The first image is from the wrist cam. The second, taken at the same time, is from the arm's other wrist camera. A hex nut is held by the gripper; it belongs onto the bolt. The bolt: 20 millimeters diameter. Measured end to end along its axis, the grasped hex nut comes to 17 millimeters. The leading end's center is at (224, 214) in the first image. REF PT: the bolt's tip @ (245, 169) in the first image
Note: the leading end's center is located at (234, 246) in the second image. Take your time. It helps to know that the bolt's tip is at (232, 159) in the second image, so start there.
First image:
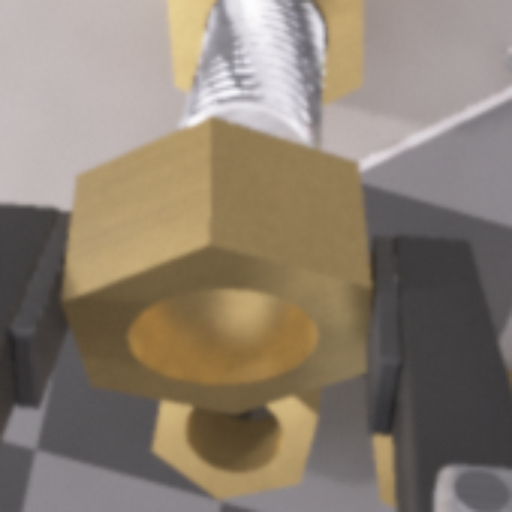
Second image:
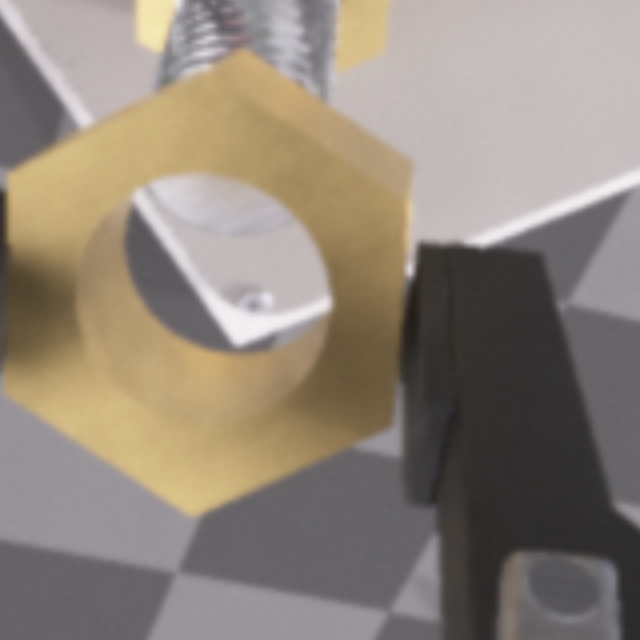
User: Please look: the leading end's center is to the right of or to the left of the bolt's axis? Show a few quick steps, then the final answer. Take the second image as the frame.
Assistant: Leading end at (234, 246), bolt at (232, 159)
Gap along the axis ≈ 13.0 mm
Pushed straight on, it lands at (246, 171)
Its miss has a component of 15.8 px to the right
Scale that way ≈ 10.03 px/mm
Offset = 15.8 / 10.03 = 1.6 mm
=> Right
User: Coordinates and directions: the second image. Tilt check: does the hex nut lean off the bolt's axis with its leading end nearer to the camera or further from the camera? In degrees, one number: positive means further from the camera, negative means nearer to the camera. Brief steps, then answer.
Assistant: If it were straight, the hex nut would be seen about 36° from end-on
It's seen about 17° from end-on
Its back end leans 36 - 17 = 19° nearer to the camera, so its leading end points further from the camera
=> 19
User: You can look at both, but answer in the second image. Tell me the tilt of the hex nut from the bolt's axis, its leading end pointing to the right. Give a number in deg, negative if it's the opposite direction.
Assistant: 7
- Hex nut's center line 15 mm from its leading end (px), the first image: (223, 324)
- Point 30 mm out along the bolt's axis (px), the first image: (221, 314)
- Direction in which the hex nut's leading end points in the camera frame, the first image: [-0.05, -0.77, 0.64]
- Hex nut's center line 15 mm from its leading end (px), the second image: (206, 293)
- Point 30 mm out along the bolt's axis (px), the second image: (198, 354)
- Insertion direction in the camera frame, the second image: [0.03, -0.50, 0.87]
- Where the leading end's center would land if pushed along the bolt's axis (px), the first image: (234, 159)
